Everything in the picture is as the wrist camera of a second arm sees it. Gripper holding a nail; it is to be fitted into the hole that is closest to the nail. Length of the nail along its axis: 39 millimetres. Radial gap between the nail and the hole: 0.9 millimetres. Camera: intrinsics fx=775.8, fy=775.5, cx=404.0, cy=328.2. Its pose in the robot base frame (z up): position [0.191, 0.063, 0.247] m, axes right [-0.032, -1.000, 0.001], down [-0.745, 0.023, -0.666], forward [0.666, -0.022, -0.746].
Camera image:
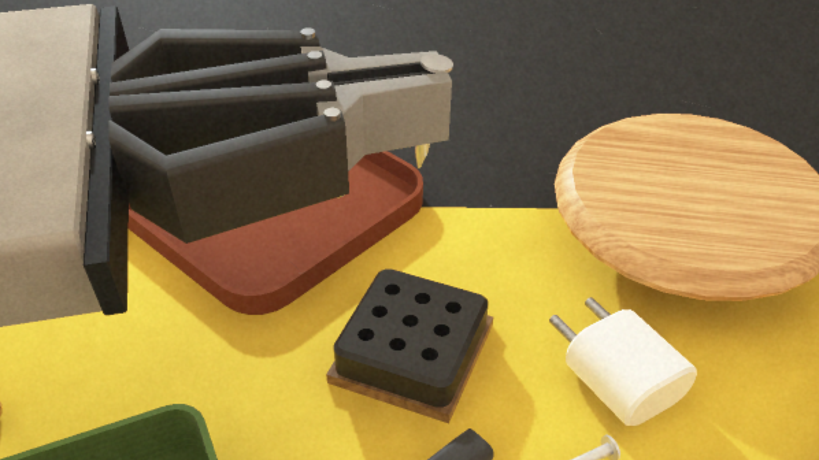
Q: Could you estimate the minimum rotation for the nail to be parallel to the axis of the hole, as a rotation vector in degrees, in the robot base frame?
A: [-8, -1, 0]
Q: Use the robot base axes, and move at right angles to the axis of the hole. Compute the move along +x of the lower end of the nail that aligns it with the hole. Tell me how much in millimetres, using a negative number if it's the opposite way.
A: -1
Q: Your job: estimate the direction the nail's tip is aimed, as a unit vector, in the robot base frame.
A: [-0.02, 0.13, -0.99]
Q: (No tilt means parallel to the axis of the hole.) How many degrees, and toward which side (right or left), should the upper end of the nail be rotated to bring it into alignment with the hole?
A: 7.5° to the left
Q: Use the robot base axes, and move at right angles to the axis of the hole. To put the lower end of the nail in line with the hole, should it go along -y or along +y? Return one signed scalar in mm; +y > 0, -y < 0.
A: -3
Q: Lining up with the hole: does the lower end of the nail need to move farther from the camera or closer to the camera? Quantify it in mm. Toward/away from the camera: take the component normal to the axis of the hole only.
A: Closer, 1 mm
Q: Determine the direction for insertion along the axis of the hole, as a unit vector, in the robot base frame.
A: [0.00, 0.00, -1.00]
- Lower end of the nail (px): (418, 168)
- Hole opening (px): (422, 298)
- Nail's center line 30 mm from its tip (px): (432, 89)
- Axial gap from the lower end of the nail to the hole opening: 64 mm
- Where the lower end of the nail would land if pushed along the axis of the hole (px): (416, 297)
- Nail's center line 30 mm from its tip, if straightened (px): (419, 90)
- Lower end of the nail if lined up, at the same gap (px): (426, 169)
